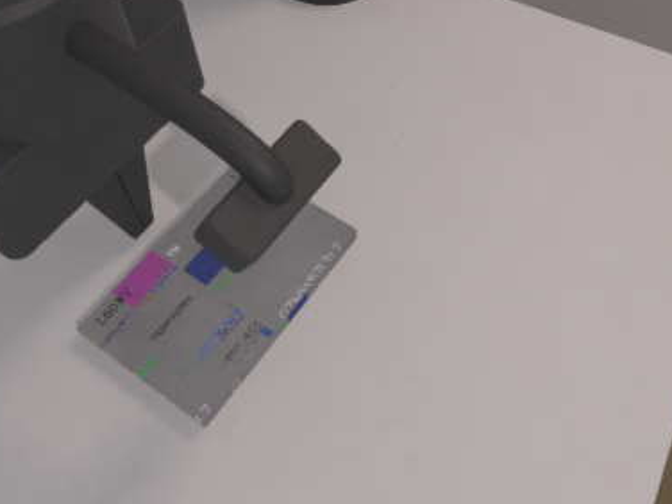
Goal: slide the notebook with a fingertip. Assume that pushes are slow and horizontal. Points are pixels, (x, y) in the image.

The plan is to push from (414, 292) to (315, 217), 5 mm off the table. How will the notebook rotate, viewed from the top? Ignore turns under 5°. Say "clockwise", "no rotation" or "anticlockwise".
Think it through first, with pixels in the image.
In the image, it goes mostly left.
The center of mass is at (223, 281).
The push's line passes above the center of mass.
Pushing left, above the center of mass, turns it counterclockwise.
Answer: anticlockwise
